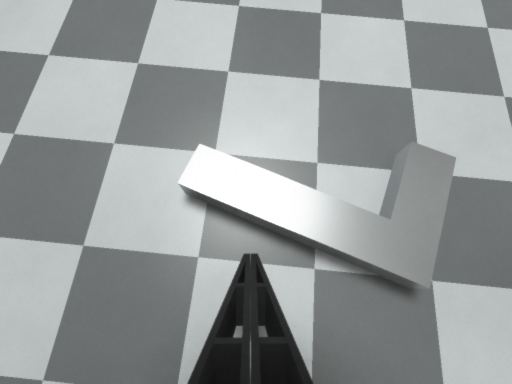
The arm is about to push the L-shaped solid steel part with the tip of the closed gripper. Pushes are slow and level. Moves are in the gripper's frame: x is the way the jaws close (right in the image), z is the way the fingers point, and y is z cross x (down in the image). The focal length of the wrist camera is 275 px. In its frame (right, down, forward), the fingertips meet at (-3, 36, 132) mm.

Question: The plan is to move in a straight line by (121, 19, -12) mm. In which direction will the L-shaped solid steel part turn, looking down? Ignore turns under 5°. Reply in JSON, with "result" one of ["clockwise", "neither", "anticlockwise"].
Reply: {"result": "neither"}
